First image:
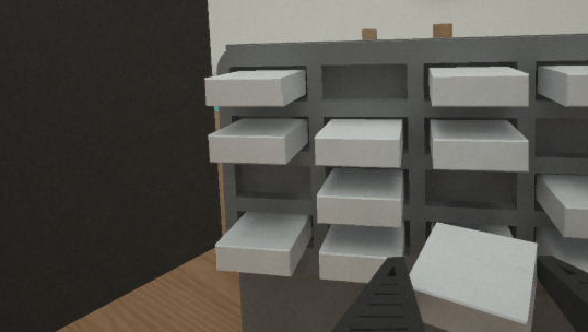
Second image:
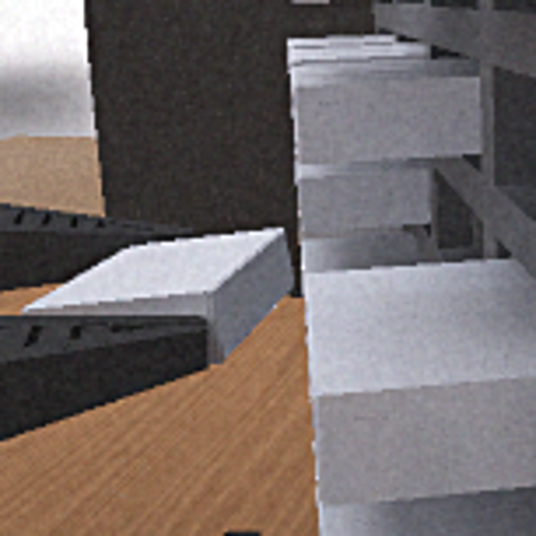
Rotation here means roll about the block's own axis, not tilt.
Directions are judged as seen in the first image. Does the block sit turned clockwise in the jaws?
No
